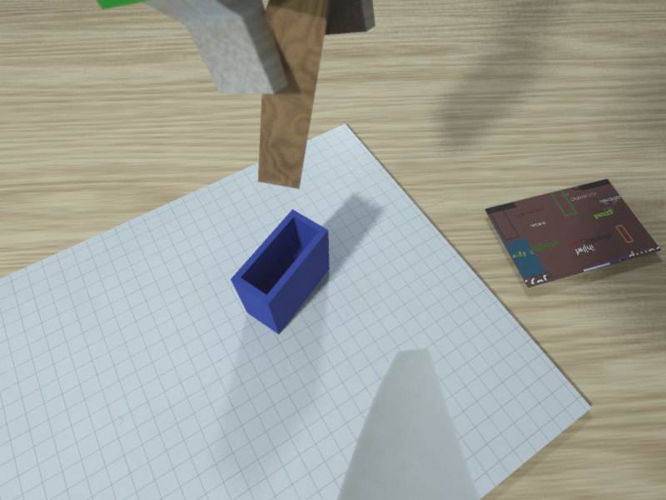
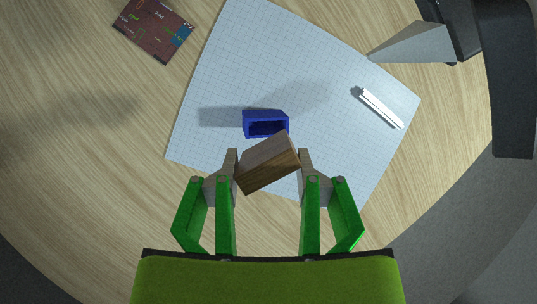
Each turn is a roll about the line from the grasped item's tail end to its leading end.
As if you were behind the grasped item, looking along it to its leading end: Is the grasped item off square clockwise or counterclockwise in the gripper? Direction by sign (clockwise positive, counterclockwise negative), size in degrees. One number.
-29
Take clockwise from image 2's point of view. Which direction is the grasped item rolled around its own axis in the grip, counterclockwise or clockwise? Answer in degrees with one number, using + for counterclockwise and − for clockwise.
+29
